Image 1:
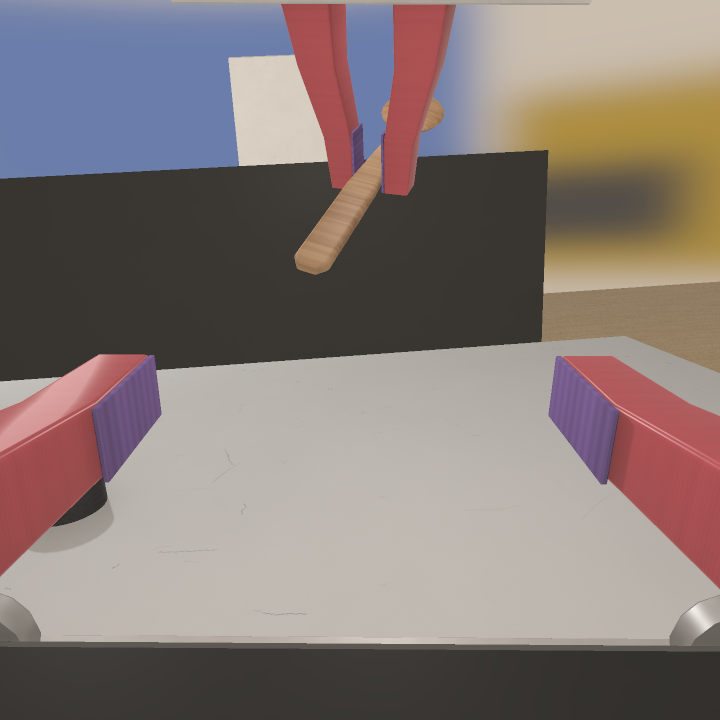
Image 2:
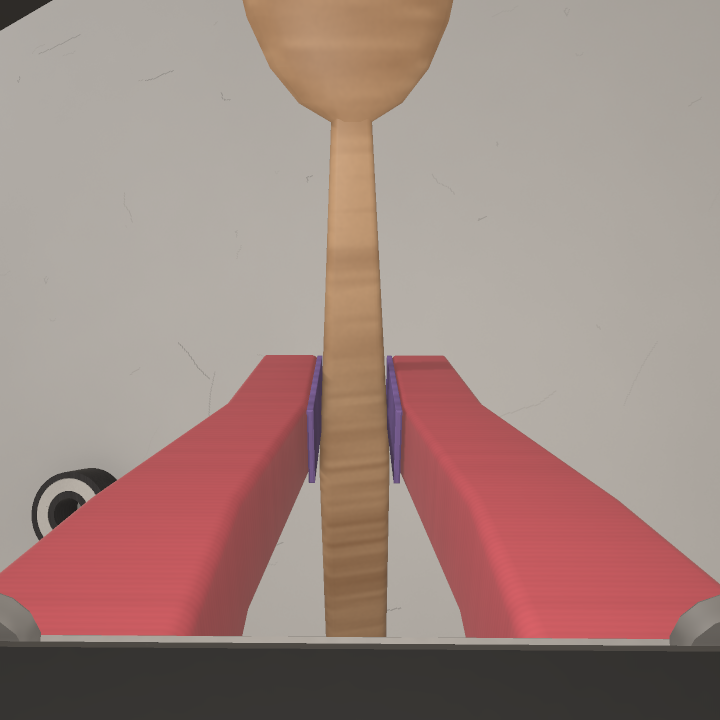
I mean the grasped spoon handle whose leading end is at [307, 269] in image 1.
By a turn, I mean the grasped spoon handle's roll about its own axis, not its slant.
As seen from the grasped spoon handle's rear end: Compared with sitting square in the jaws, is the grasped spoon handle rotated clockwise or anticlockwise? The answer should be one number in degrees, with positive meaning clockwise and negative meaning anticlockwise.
-10
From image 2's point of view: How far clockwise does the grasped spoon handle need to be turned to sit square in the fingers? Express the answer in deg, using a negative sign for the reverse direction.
10
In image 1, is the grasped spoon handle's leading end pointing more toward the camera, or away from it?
toward
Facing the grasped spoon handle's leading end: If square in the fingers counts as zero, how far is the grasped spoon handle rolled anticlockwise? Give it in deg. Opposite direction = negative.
-10
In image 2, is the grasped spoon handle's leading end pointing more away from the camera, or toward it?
away
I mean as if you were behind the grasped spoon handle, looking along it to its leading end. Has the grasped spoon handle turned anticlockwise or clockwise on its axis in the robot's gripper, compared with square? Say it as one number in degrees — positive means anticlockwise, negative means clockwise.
10
